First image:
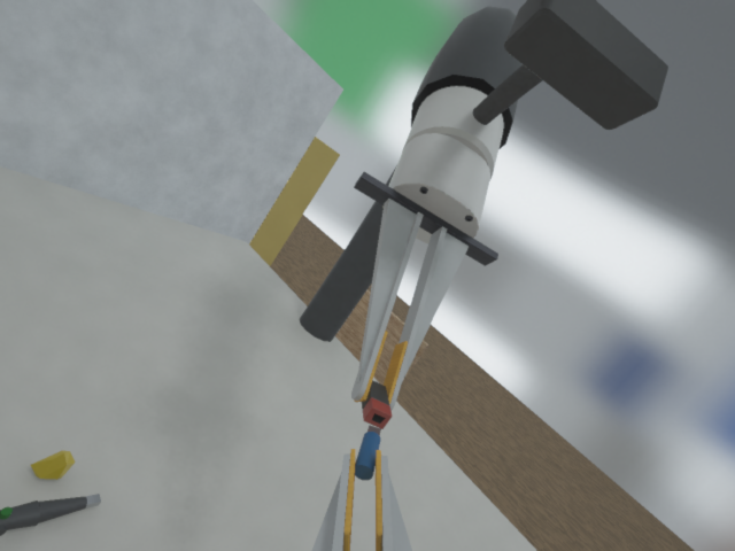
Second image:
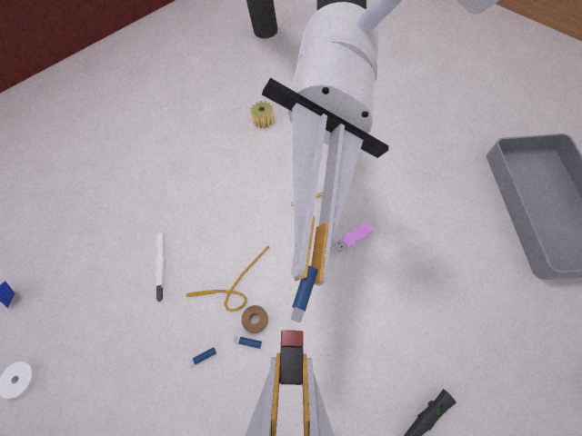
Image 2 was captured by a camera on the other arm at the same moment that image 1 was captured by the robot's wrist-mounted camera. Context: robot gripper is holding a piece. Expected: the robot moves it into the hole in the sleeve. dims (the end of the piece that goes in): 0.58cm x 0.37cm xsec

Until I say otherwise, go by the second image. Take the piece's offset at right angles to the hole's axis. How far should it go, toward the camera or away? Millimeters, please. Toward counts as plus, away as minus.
+2.4 mm

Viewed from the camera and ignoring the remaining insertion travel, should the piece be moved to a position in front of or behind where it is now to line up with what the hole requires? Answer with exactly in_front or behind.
in_front

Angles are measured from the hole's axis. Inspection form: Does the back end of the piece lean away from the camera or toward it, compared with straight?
The back end leans 2° toward the camera.

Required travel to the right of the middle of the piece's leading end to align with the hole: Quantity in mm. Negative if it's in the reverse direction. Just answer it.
-1.4

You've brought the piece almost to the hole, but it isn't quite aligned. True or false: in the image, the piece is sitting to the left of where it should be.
False

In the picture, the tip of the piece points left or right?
left

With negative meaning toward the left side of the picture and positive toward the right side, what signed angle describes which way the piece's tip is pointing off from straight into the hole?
-17°

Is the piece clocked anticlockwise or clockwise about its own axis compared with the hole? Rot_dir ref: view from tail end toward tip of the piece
Anticlockwise
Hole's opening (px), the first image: [378, 418]
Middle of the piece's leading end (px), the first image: [374, 430]
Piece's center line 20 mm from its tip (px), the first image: [367, 456]
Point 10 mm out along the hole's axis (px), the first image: [380, 434]
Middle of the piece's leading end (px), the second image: [295, 320]
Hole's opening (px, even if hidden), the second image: [292, 331]
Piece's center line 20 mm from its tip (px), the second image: [306, 285]
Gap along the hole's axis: 6.0 mm
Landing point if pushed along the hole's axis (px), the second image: [294, 332]
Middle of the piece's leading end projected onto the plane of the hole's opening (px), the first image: [372, 421]

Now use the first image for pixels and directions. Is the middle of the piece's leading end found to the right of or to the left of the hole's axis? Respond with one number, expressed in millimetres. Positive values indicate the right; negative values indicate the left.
-2.6
